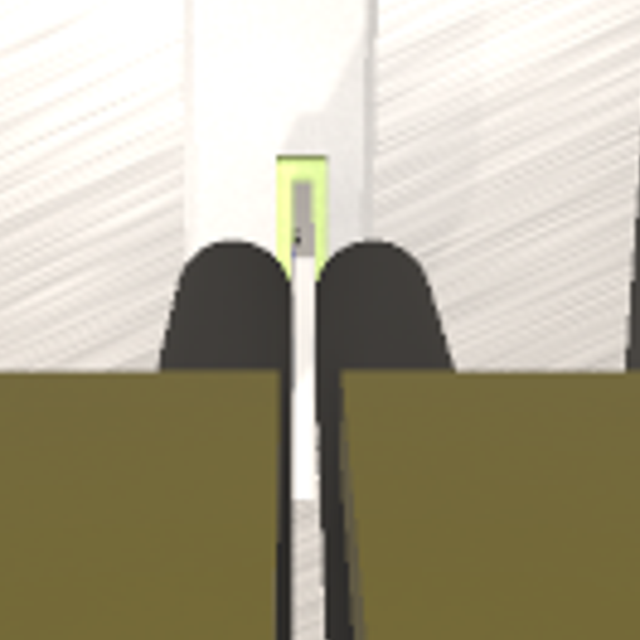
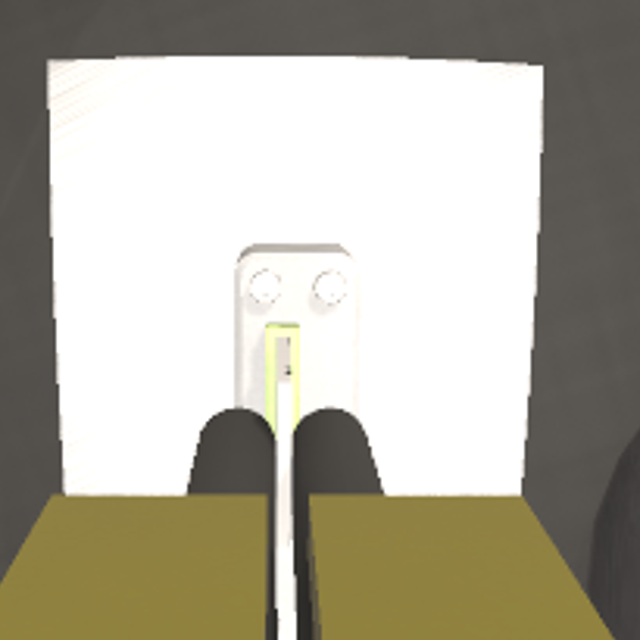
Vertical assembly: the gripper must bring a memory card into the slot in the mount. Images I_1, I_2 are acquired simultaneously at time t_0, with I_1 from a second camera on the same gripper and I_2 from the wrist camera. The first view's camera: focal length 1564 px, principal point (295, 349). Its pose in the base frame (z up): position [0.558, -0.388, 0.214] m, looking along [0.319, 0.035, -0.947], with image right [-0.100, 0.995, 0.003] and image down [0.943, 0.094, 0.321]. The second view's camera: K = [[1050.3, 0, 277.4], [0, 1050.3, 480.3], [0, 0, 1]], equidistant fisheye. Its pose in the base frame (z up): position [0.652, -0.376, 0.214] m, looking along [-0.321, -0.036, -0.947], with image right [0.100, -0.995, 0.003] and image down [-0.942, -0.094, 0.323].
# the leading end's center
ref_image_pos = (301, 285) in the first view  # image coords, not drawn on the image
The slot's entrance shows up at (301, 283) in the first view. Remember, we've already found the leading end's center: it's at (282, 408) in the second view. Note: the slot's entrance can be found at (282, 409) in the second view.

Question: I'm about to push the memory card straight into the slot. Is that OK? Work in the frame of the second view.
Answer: Yes. It's lined up and straight, so push it straight in.
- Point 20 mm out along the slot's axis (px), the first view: (302, 339)
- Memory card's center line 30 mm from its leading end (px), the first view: (303, 375)
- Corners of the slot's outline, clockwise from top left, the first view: (290, 176), (313, 176), (312, 385), (289, 385)
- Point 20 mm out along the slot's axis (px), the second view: (283, 444)
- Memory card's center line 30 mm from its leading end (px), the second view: (283, 463)
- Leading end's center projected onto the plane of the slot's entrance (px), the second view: (282, 408)
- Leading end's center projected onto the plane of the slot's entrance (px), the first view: (301, 284)
